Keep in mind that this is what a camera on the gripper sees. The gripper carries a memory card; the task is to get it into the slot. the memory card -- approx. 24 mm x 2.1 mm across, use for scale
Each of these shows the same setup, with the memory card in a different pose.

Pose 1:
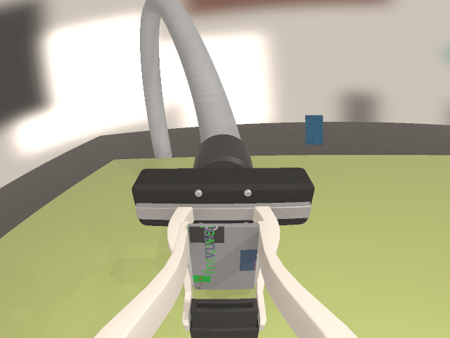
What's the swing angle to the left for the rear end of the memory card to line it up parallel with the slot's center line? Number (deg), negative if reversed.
0

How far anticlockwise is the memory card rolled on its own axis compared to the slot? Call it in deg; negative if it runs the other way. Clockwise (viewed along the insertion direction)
0

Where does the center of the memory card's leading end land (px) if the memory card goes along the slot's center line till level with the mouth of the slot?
[224, 304]

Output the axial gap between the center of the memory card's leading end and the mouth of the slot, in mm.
11.8

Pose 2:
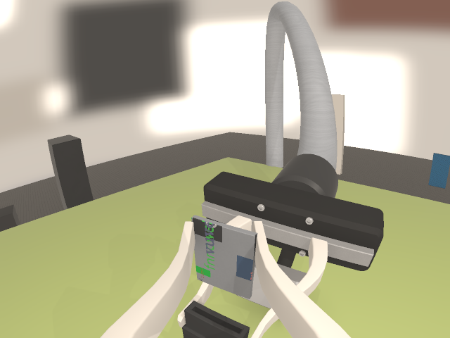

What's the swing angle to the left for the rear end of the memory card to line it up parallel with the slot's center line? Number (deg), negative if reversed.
-2

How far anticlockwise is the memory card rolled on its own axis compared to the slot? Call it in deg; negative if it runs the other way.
3

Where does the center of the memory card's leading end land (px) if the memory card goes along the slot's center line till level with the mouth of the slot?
[222, 311]

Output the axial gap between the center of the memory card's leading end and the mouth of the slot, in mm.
16.1

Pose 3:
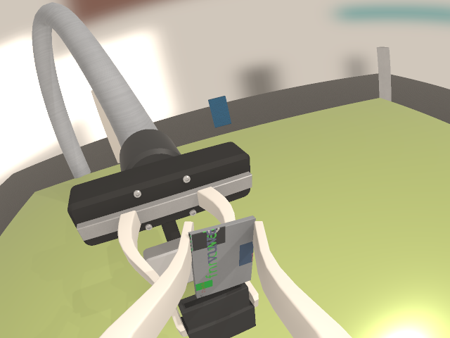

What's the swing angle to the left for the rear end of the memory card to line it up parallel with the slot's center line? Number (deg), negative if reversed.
7

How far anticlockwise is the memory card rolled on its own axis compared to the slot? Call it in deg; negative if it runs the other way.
1

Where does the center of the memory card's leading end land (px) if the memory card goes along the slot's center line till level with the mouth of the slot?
[224, 290]

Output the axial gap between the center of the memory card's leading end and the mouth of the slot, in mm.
1.7

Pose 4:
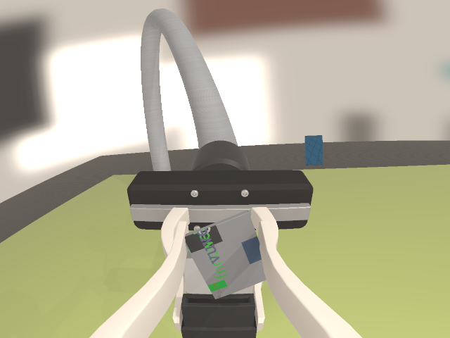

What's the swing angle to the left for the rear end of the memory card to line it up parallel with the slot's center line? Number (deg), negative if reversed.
-19

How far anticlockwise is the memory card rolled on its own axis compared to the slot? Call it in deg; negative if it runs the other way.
9

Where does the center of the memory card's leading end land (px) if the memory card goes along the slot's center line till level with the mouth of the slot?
[242, 295]

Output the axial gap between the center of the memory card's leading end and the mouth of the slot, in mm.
4.9

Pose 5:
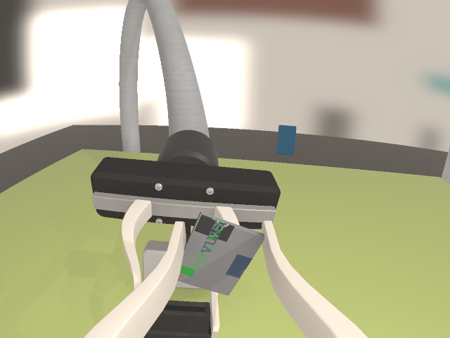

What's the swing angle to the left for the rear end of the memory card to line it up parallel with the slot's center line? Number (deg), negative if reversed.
16

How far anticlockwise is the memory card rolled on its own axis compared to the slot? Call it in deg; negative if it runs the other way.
-5

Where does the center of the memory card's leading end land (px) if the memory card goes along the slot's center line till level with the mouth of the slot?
[199, 298]

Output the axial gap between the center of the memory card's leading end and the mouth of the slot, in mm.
8.2

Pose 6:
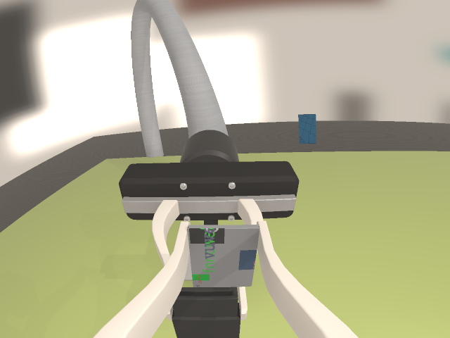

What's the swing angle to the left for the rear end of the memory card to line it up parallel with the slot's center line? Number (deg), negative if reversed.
1

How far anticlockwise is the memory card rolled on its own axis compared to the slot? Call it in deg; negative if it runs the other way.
0

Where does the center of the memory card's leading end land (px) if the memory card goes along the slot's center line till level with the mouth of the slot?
[222, 297]

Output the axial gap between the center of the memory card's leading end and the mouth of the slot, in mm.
7.9

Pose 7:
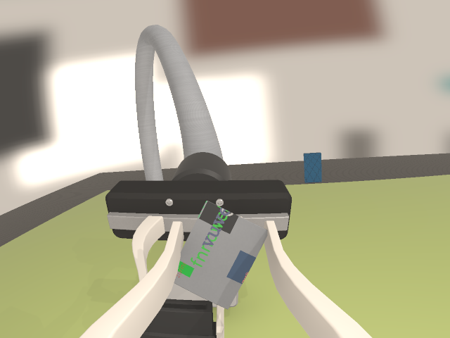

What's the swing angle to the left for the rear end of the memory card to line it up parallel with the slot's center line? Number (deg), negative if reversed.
30

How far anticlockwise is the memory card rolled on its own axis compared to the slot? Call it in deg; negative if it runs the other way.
-8

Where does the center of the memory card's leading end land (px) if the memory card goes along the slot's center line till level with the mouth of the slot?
[199, 311]

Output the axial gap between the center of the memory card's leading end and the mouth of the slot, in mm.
8.8

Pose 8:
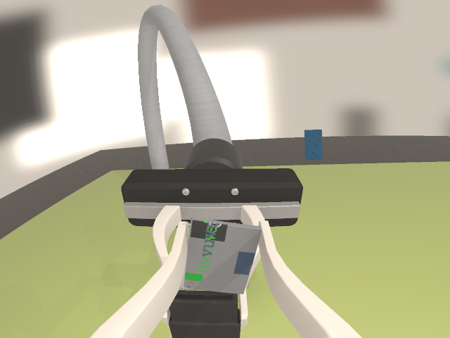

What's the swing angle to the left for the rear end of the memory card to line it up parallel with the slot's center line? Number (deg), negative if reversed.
9

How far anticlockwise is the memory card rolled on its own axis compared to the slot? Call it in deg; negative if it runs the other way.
0

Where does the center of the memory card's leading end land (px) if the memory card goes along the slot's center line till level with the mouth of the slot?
[214, 300]

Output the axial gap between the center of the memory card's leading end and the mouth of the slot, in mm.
6.4
